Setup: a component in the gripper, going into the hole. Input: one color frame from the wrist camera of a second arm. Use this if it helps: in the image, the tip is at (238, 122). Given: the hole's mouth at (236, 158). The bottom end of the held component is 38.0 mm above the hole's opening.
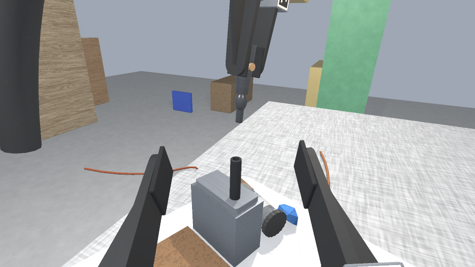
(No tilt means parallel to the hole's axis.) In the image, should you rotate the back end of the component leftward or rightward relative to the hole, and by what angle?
Leftward, 3.5°

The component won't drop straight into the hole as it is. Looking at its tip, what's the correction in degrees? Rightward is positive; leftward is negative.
+3.5°

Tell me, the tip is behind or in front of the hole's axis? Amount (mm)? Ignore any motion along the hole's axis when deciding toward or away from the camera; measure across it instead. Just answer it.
In front, 1 mm

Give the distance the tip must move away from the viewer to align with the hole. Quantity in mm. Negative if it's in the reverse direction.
1

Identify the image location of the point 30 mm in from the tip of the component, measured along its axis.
(242, 88)

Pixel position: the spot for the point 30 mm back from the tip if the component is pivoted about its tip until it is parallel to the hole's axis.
(240, 88)

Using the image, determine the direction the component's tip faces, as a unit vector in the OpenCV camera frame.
[-0.09, 0.94, 0.33]

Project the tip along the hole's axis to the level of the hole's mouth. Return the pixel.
(237, 159)

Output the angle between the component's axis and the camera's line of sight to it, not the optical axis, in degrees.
73.6°

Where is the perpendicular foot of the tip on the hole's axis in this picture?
(237, 121)

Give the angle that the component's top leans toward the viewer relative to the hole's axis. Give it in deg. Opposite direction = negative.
-3.4
